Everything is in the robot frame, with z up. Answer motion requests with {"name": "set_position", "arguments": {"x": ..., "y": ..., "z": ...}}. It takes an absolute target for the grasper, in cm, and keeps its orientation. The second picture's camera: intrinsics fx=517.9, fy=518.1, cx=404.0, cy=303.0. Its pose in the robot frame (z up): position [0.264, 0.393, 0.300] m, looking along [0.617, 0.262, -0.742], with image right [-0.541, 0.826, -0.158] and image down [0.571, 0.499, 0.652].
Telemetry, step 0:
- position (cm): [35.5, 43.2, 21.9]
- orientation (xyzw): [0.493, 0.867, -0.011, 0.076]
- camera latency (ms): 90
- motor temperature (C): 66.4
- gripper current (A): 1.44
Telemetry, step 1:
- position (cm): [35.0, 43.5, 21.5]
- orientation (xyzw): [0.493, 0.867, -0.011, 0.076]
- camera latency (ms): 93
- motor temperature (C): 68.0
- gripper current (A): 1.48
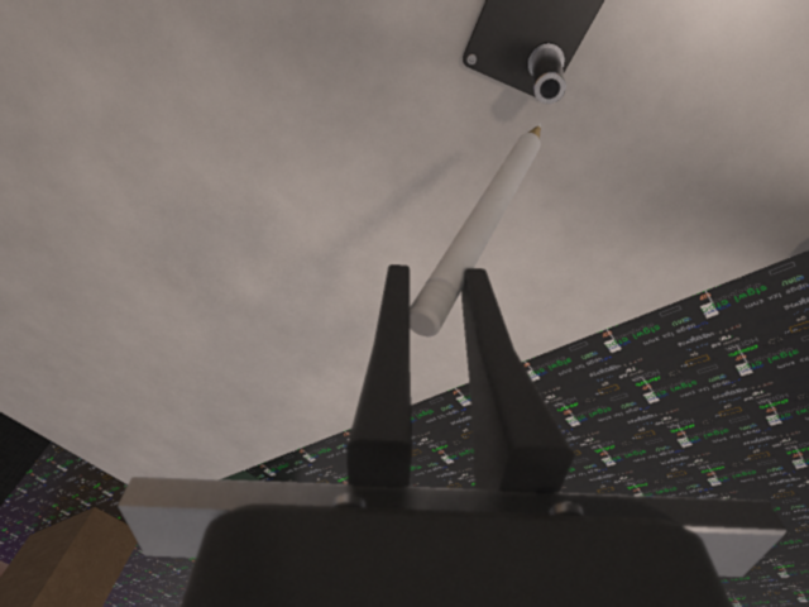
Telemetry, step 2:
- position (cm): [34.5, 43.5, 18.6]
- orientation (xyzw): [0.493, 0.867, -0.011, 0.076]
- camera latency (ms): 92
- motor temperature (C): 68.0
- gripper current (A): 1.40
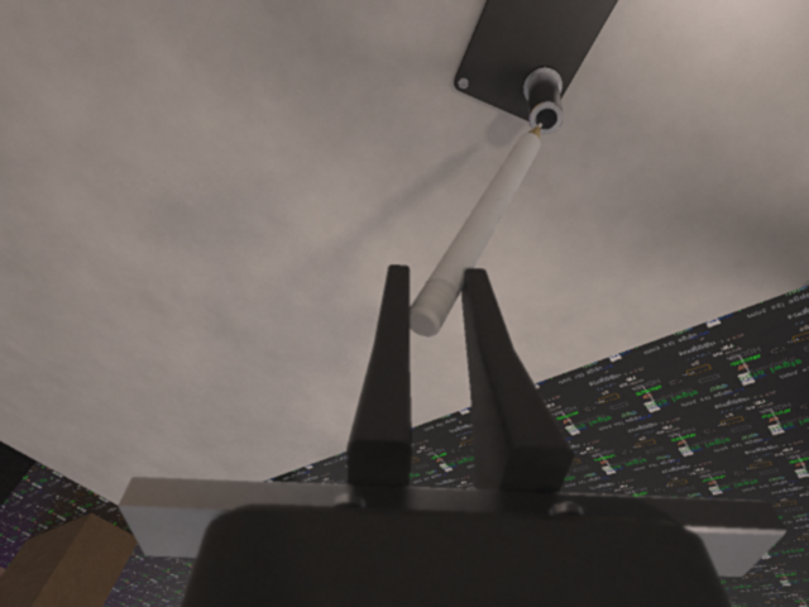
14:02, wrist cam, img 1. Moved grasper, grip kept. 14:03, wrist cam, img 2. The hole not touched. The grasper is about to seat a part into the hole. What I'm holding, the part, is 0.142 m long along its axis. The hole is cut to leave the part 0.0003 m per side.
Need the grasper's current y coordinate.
43.5 cm

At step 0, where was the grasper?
[35.5, 43.2, 21.9]

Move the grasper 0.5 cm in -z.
{"name": "set_position", "arguments": {"x": 34.5, "y": 43.5, "z": 18.1}}
